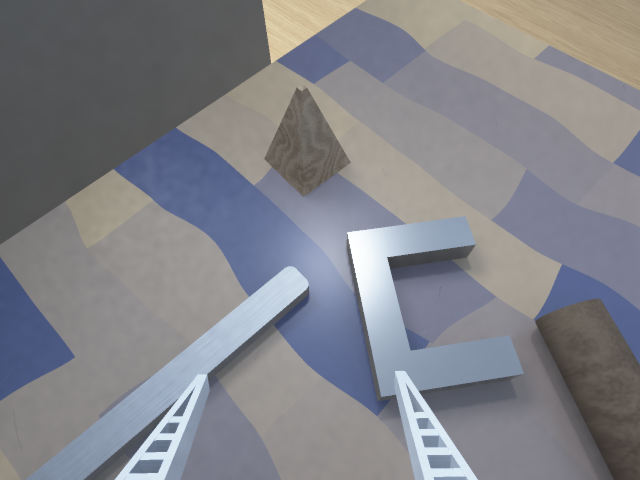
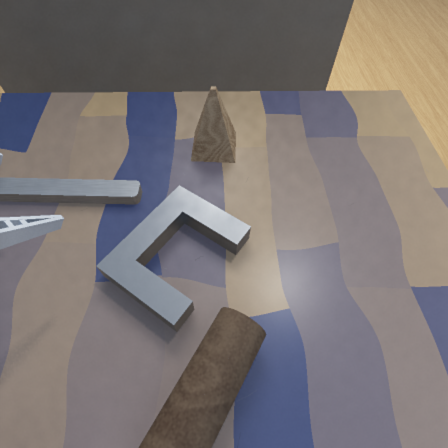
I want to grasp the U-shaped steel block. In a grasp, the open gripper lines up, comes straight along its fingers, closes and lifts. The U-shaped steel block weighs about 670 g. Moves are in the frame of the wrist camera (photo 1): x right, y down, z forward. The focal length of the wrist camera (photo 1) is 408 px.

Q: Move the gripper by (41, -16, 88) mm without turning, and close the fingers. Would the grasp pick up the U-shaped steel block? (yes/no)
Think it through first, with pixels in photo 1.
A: Open fingertips: (315, 304) and (435, 302)
Their height above the table: 10 mm
Way in: clear.
The fingers overlap it by 18 mm from their tips.
Width at the pads: 23 mm
Once gripped, the pads press on it head-on.
Weight: about 670 g
Center of mass: (412, 304)
The pads can hold that.
Answer: yes
